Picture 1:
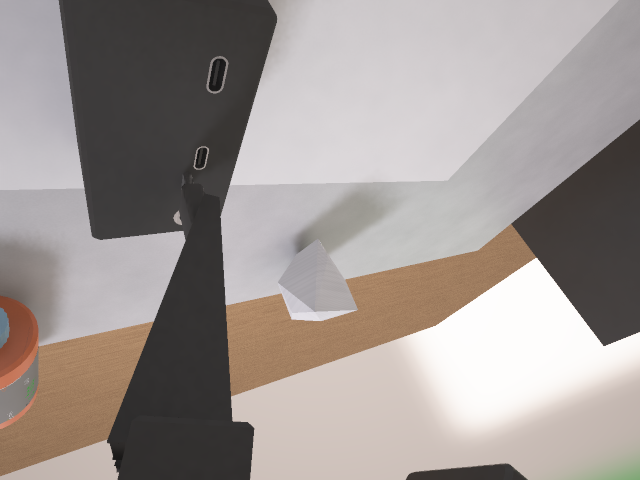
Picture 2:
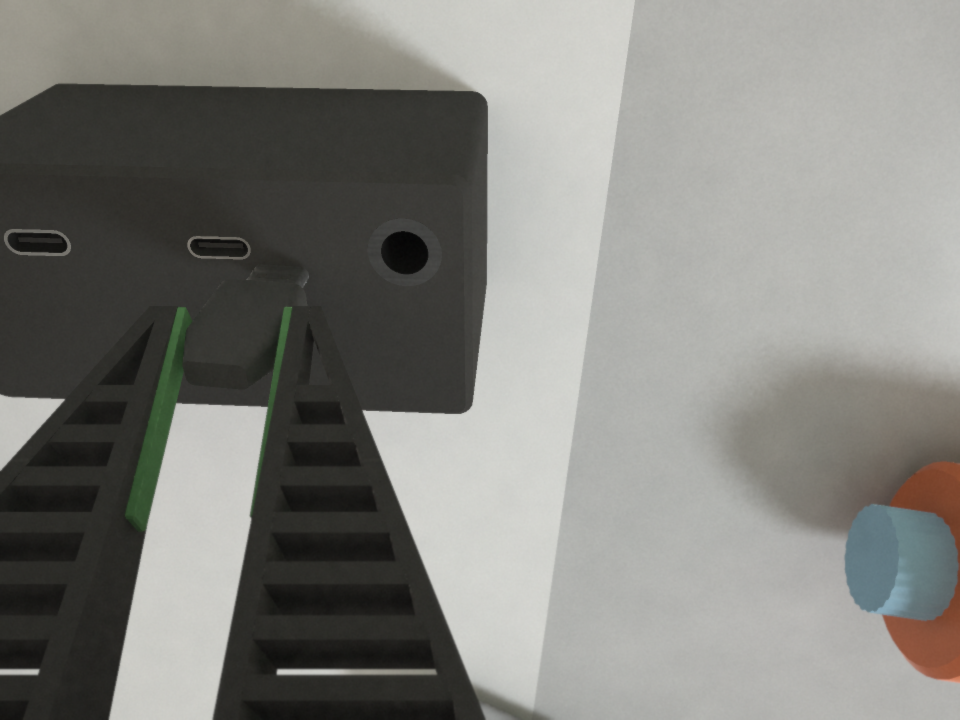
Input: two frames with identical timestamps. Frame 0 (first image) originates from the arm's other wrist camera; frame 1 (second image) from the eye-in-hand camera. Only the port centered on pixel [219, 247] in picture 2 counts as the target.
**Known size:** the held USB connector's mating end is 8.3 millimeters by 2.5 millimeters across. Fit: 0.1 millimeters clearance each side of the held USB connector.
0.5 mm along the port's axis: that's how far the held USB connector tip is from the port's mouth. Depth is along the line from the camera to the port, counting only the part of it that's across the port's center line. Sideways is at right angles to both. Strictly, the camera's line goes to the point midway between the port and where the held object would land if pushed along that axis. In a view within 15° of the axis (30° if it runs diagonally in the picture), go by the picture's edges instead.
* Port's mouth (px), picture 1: x=201, y=158
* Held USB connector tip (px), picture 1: x=186, y=181
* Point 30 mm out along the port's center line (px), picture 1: x=230, y=242
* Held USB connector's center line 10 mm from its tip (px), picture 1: x=192, y=205
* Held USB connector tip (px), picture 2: x=282, y=271
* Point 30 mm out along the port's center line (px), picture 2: x=135, y=360
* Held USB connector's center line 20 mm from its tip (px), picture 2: x=230, y=351
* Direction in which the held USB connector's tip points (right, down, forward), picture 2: [0.14, -0.59, 0.79]
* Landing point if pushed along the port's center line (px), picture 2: x=283, y=270
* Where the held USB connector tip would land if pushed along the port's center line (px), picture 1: x=185, y=180

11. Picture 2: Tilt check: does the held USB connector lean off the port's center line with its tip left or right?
Right

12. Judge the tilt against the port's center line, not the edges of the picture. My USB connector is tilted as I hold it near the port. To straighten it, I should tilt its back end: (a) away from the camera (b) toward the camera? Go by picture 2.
b

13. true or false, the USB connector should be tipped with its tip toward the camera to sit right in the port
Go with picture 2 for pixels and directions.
false

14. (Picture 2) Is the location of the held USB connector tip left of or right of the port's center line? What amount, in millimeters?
Right, 9.3 mm

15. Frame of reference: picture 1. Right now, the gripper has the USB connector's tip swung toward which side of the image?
Right

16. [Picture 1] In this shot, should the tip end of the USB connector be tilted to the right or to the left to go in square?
It should be tilted to the left.
